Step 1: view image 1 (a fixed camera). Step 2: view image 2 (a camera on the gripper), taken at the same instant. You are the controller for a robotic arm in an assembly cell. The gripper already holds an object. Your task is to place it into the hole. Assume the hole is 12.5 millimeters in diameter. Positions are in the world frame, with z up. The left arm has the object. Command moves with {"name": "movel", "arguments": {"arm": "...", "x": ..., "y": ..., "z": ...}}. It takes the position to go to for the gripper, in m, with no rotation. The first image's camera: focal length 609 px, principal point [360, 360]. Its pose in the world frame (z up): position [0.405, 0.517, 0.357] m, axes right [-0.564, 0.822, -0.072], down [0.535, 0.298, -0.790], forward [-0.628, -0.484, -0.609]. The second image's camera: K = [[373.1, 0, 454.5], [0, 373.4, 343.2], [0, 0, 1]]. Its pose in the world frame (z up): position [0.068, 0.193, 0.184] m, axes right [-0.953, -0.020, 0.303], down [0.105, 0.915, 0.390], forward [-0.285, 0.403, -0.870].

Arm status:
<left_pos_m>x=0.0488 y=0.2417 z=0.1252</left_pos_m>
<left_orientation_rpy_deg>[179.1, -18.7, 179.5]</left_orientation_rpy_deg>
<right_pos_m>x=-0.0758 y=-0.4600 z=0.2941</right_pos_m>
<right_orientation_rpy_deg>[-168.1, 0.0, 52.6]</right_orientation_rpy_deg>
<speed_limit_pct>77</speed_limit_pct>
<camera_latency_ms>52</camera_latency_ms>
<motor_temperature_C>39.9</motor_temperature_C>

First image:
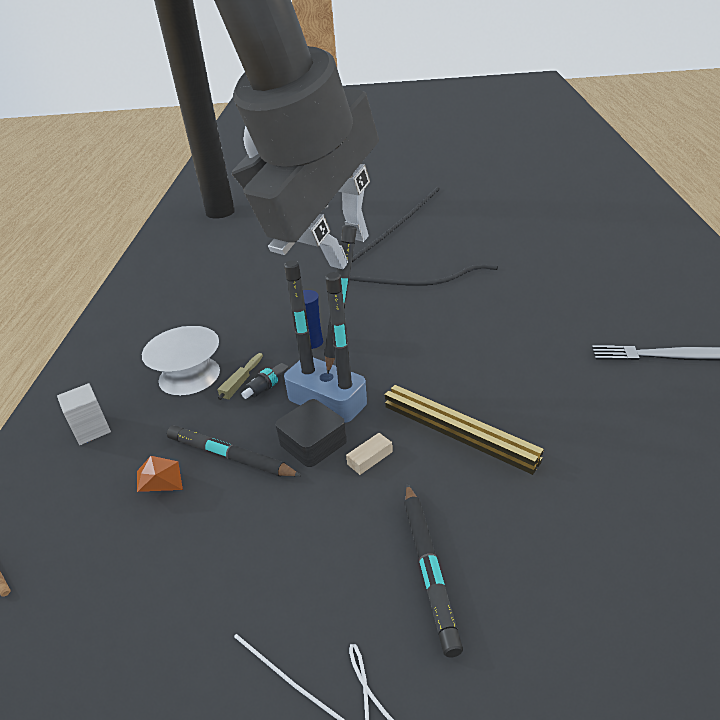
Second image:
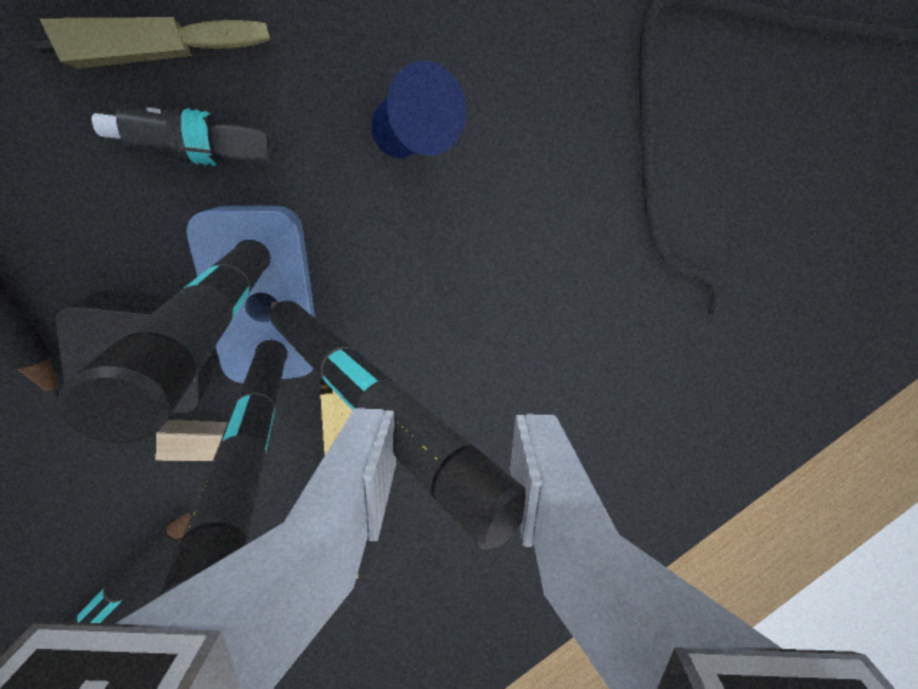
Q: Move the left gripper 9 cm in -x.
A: {"name": "movel", "arguments": {"arm": "left", "x": -0.0412, "y": 0.2417, "z": 0.1252}}
